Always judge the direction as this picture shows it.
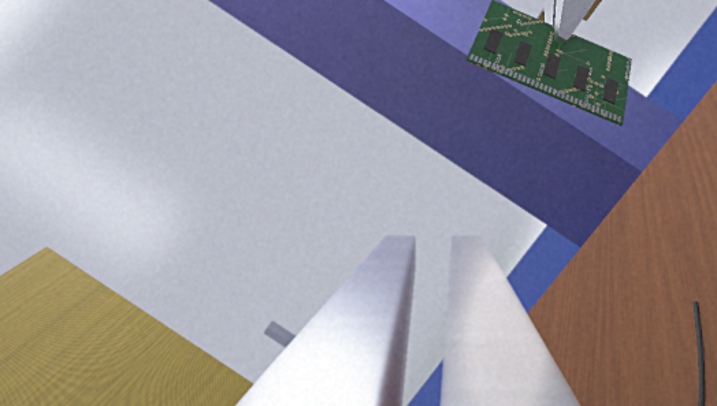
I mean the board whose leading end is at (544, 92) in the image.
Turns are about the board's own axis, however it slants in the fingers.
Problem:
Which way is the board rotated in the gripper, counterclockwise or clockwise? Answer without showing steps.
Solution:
Counterclockwise
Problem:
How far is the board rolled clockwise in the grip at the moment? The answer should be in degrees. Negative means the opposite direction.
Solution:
-7.1
